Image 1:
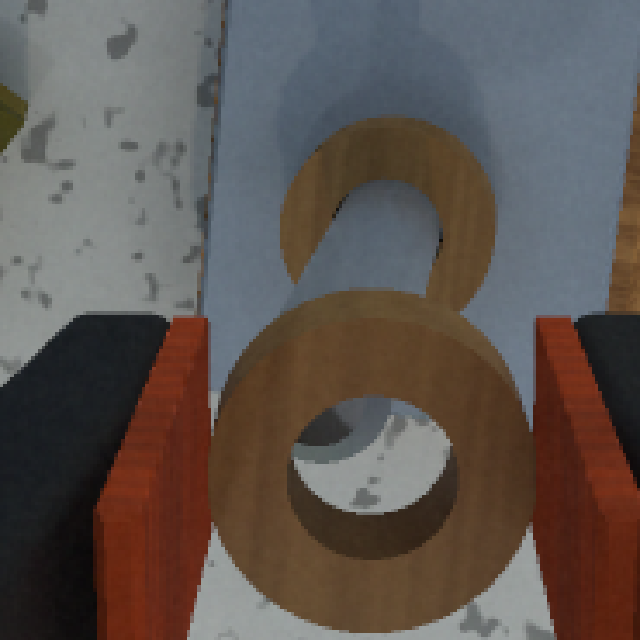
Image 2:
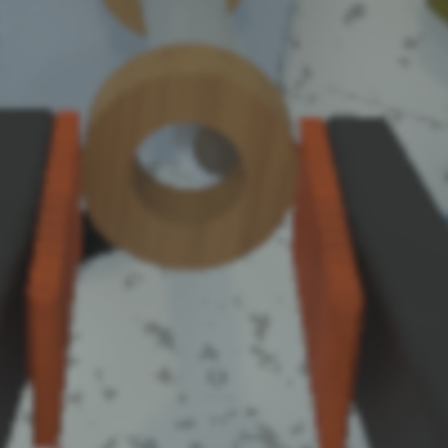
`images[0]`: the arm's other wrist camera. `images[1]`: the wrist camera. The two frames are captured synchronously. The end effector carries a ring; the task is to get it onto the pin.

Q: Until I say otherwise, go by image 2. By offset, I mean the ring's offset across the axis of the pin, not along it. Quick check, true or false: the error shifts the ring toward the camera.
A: True

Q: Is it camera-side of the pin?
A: Yes.

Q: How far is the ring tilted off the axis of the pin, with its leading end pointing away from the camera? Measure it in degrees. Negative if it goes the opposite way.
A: 2

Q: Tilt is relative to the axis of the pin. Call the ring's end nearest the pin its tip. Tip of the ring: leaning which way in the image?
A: Right
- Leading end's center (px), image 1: (370, 437)
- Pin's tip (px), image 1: (315, 399)
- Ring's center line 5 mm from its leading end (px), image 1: (371, 464)
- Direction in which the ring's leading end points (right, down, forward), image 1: [-0.02, -0.22, 0.98]
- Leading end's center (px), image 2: (189, 139)
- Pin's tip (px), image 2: (224, 147)
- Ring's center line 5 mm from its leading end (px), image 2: (188, 162)
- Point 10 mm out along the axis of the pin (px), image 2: (238, 196)
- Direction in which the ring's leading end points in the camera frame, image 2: [0.04, -0.46, 0.89]
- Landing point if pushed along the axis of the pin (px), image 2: (187, 130)
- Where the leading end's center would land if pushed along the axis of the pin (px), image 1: (373, 428)

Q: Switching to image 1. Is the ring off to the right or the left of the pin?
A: It's off to the right.

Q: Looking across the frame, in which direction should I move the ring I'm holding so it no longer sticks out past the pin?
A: To the left.
